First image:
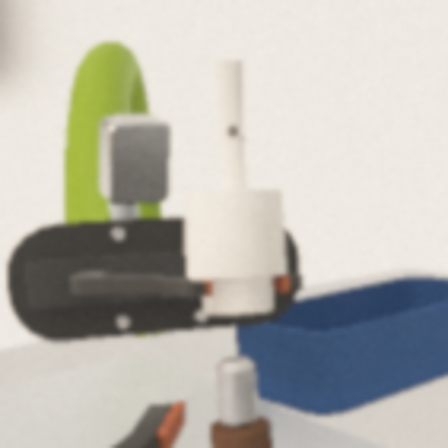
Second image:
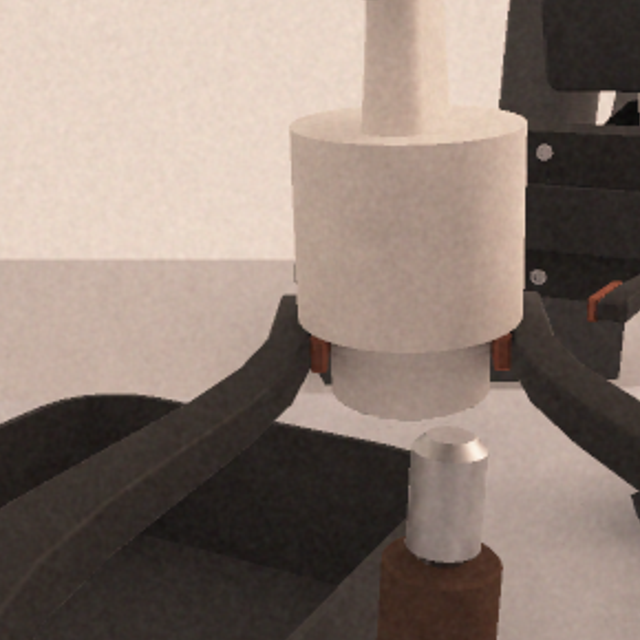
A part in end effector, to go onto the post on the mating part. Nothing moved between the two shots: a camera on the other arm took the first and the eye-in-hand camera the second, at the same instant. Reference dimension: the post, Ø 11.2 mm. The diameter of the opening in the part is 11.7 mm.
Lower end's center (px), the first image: [238, 311]
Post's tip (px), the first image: [233, 359]
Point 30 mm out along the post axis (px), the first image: [224, 253]
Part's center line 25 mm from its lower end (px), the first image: [234, 226]
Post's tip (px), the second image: [450, 435]
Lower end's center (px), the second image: [410, 387]
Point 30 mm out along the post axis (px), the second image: [465, 229]
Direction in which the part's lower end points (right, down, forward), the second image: [0.03, 0.95, 0.32]
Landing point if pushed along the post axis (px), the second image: [406, 466]
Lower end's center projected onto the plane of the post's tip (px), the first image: [241, 346]

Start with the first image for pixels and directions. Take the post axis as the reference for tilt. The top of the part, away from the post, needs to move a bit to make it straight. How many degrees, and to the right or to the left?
2° to the left

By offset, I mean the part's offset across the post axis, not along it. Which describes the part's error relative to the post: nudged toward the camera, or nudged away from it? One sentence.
It's nudged away from the camera.

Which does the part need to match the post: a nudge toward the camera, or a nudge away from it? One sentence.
It needs a nudge toward the camera.

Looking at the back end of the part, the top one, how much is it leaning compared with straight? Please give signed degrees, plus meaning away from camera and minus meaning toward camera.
+6°

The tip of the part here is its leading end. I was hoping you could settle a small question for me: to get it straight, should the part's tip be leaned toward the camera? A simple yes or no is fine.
No

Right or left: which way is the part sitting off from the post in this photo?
right

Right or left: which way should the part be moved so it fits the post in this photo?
left

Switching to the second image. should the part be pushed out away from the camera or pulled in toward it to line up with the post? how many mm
pushed out away from the camera, 13.0 mm
